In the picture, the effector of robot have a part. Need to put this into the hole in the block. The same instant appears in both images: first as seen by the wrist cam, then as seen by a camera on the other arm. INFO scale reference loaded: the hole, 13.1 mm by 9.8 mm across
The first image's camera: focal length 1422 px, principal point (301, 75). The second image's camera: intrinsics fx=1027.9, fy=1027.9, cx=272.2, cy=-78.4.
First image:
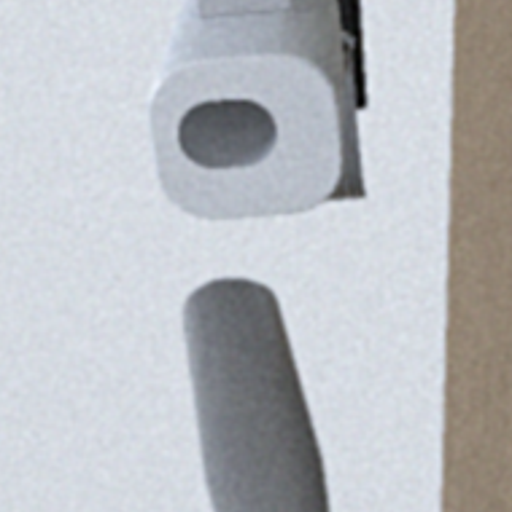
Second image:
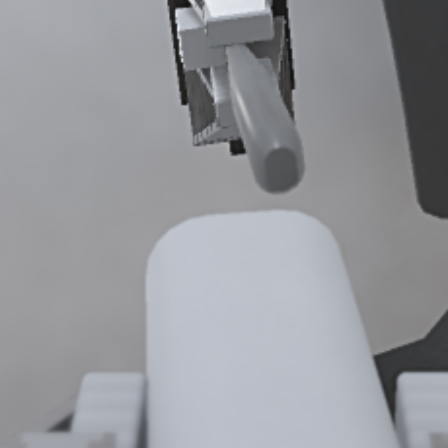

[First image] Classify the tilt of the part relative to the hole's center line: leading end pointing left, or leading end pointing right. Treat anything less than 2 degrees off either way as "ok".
left
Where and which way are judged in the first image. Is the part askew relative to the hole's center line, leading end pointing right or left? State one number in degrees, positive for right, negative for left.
-9
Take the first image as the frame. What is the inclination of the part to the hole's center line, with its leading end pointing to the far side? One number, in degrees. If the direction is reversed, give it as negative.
4
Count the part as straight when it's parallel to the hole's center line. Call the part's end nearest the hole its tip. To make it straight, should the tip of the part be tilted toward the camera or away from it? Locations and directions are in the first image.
The tip should be tilted 4° toward the camera.
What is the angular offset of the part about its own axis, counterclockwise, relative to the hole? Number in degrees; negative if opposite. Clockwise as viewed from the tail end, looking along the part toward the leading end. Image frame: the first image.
-5
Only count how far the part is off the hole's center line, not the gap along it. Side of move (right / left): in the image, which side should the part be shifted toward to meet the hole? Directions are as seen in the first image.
Left
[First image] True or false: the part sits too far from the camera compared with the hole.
True
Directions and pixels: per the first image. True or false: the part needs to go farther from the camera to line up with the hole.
False
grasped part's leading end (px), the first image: (227, 295)
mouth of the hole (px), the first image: (227, 134)
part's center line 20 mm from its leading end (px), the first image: (246, 387)
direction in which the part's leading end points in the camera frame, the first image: [-0.15, -0.32, 0.94]
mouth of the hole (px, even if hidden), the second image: (235, 286)
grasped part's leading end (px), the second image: (281, 168)
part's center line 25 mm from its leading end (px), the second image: (260, 114)
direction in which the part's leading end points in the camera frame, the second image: [0.13, 0.13, -0.98]
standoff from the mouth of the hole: 26.7 mm
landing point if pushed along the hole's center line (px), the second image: (310, 286)
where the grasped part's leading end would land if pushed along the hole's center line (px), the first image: (242, 195)
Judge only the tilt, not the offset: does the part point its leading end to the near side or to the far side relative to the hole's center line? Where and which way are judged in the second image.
near side
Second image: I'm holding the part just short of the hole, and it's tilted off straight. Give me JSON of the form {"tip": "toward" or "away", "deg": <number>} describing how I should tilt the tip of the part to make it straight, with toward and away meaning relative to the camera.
{"tip": "away", "deg": 10}
